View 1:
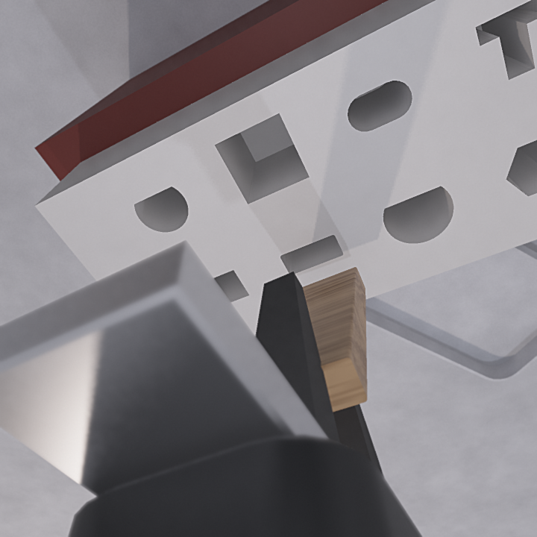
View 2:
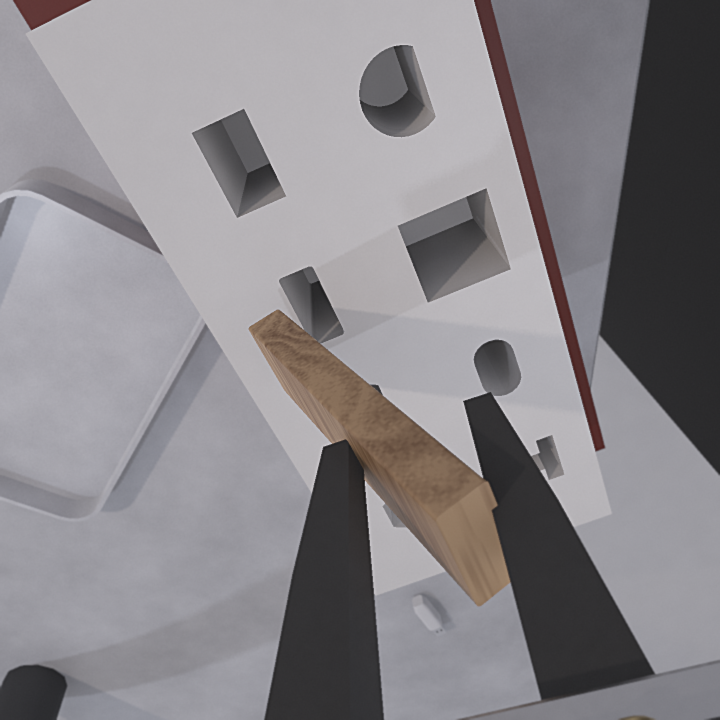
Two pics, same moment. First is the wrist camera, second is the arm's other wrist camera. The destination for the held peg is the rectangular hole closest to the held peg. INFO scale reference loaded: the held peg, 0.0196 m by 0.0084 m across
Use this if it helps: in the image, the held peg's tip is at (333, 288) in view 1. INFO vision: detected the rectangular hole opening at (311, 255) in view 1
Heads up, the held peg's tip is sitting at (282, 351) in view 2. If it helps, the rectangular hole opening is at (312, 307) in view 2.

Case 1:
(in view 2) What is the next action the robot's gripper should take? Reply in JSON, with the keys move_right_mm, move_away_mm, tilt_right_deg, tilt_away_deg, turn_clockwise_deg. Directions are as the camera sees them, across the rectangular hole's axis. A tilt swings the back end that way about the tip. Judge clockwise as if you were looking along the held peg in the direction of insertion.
{"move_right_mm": 7.2, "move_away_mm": -6.9, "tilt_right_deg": -21, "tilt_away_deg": 9, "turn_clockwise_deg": 0}
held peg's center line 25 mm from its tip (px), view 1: (327, 310)
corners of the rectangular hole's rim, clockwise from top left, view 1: (279, 256), (334, 234), (344, 254), (290, 275)
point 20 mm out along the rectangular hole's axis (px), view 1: (313, 290)
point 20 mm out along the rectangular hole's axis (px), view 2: (314, 348)
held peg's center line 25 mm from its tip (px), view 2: (325, 393)
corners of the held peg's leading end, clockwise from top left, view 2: (247, 327), (279, 308), (314, 373), (285, 392)
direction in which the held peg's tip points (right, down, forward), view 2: [-0.45, -0.35, 0.82]
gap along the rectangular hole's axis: 0.009 m
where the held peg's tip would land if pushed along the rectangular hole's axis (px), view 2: (283, 332)
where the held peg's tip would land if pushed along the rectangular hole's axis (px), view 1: (331, 273)
